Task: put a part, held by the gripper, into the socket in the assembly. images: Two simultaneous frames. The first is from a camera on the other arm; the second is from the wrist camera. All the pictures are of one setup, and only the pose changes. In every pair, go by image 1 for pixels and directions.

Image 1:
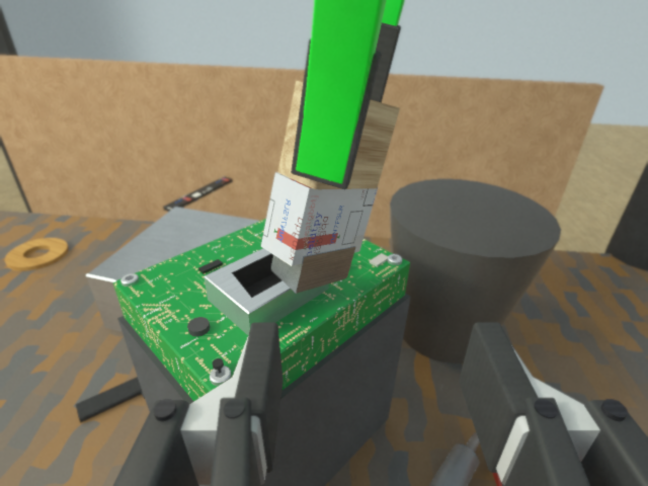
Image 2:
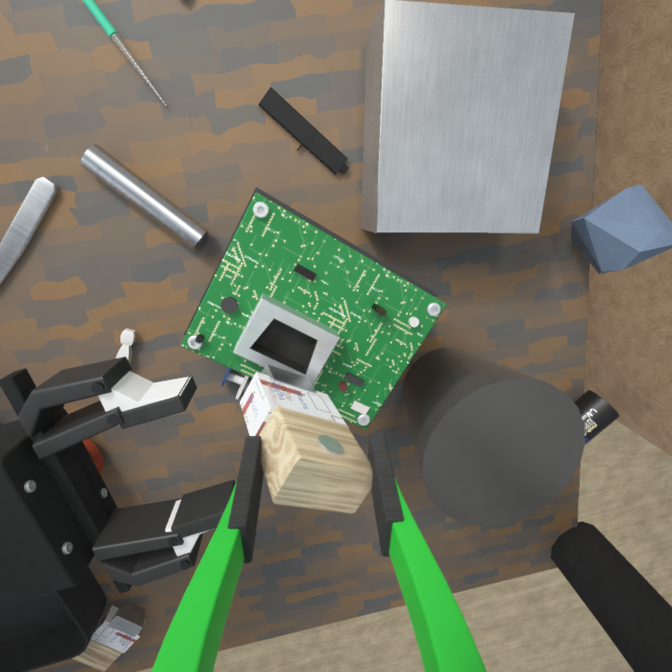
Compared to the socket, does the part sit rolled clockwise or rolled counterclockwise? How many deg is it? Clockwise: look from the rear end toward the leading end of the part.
0°
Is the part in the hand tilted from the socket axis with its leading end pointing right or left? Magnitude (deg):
Left, 13°
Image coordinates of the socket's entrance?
(268, 270)

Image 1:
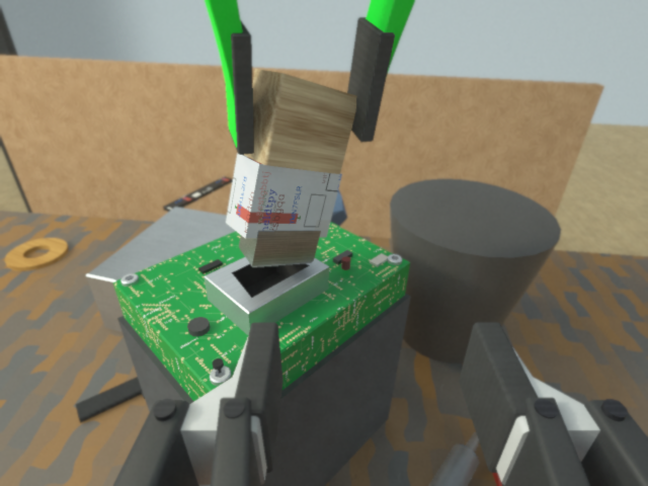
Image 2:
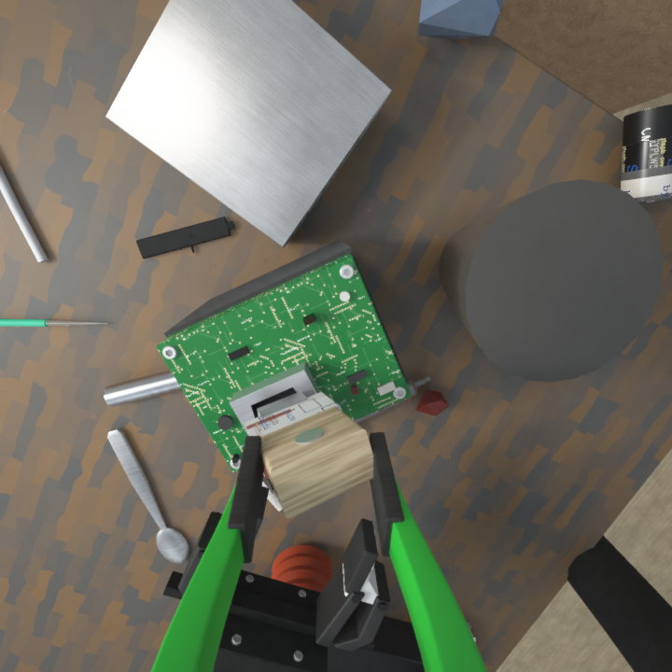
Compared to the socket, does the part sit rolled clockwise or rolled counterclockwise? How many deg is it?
Clockwise, 9°
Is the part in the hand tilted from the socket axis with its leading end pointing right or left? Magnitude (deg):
Left, 14°
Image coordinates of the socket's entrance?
(268, 270)

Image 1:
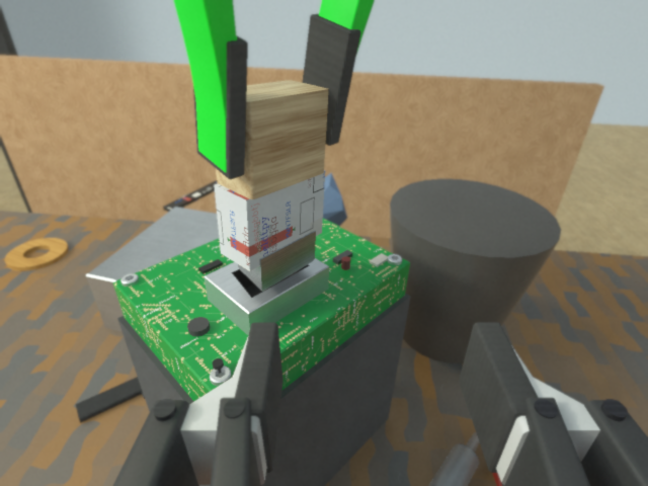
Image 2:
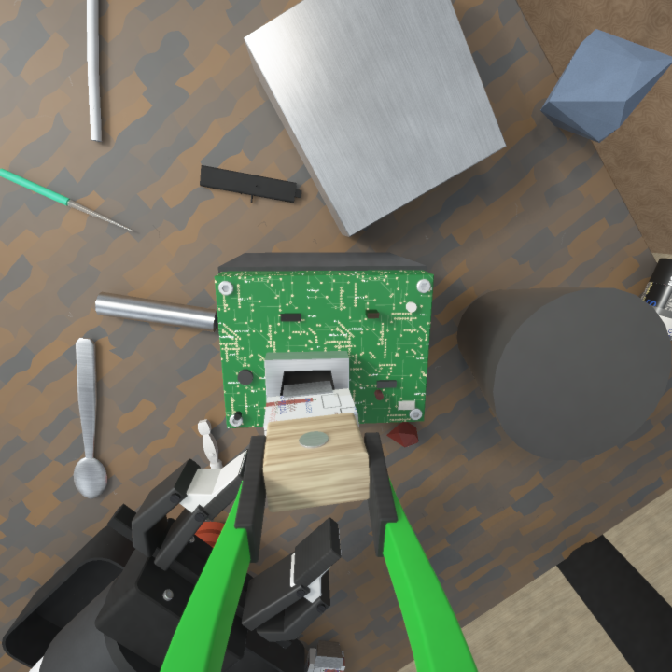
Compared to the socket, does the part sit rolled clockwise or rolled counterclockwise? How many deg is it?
Counterclockwise, 4°
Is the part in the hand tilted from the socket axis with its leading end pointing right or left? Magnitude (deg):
Left, 2°
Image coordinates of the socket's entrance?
(268, 270)

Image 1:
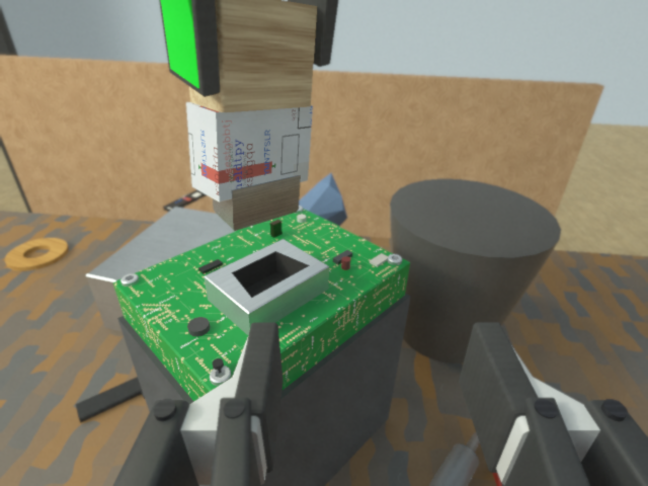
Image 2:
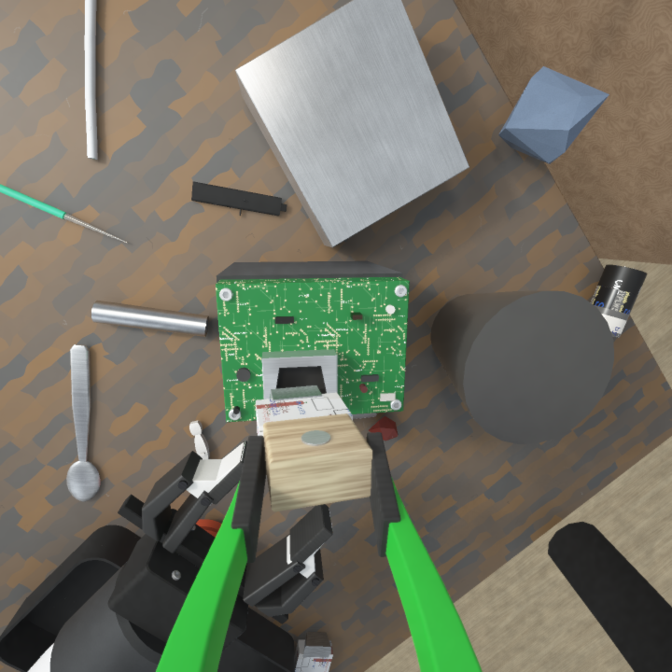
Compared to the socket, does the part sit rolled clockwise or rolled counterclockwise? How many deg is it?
0°
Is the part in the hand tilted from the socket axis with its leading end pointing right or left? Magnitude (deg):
Left, 4°
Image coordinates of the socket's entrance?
(268, 270)

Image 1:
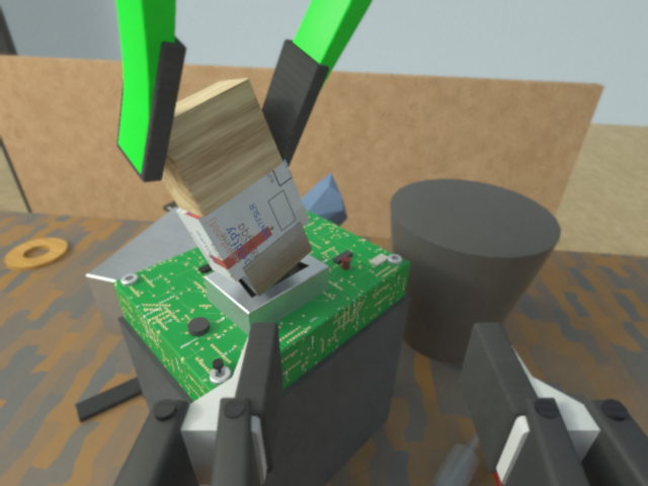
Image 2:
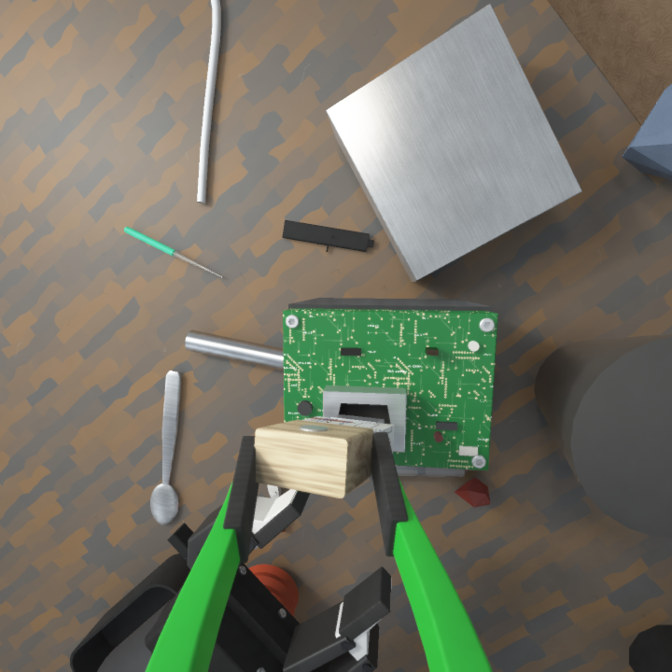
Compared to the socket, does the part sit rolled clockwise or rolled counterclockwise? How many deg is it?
0°
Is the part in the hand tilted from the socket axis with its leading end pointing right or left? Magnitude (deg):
Right, 19°
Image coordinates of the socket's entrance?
(268, 270)
